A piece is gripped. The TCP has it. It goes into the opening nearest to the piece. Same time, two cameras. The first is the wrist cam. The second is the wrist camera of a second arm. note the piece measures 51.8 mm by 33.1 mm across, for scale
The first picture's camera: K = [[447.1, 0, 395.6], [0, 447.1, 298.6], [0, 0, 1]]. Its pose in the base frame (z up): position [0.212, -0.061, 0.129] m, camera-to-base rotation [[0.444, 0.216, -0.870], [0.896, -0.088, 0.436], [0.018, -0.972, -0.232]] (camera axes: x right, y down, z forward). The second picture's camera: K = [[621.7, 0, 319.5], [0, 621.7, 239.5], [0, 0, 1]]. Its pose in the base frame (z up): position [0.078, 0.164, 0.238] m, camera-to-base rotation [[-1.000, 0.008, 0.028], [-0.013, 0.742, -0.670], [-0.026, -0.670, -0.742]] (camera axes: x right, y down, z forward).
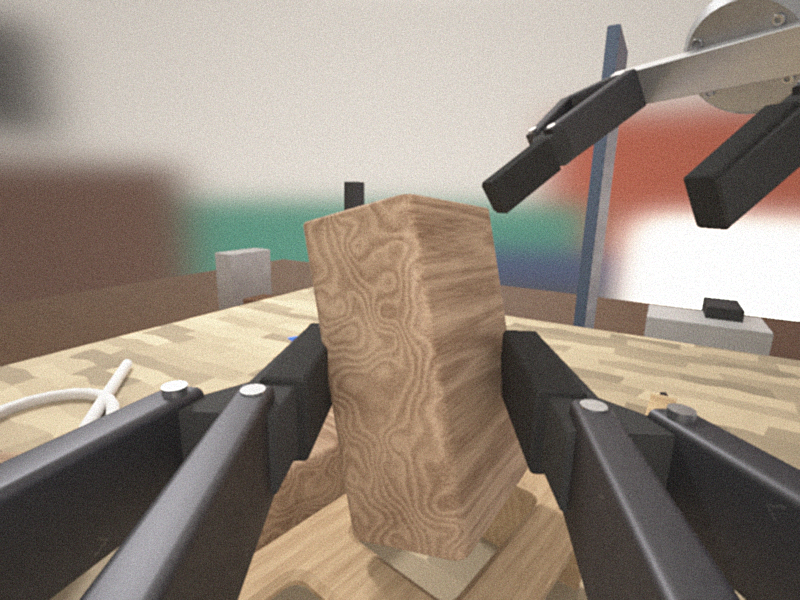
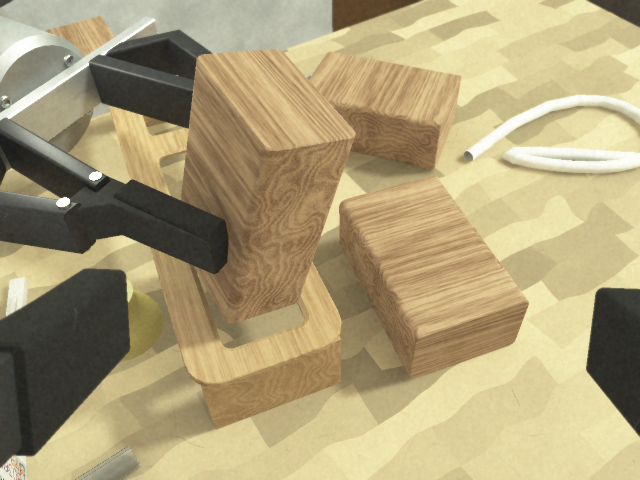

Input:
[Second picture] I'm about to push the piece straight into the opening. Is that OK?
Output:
Not yet. Tilt the piece's tail end 16 degrees left, pivoting on its tip. Turn it 9 degrees clockwise, as seen from its tail end. Shift the piece 2.2 mm right and 4.4 mm closer to the camera. Then guide it straight in.
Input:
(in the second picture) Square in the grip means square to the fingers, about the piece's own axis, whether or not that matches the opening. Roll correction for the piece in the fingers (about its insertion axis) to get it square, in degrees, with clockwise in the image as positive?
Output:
-29°
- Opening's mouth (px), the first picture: (452, 511)
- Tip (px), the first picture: (448, 498)
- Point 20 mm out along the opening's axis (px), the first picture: (455, 451)
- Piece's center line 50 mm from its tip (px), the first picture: (421, 327)
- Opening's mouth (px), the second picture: (245, 285)
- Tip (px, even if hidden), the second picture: (236, 266)
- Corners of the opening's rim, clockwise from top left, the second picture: (190, 253), (264, 230), (306, 320), (224, 349)
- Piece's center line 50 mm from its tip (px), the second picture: (257, 171)
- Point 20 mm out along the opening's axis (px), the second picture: (240, 253)
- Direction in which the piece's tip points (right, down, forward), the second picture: [-0.24, 0.69, 0.68]
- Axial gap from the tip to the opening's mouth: 7.7 mm
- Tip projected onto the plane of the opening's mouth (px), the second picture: (239, 278)
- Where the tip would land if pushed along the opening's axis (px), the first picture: (447, 521)
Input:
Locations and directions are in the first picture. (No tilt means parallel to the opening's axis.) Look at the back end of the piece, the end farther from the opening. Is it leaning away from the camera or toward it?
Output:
Away
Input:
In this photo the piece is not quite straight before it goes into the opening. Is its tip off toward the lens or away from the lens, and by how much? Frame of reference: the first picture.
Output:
Toward the lens, 10°
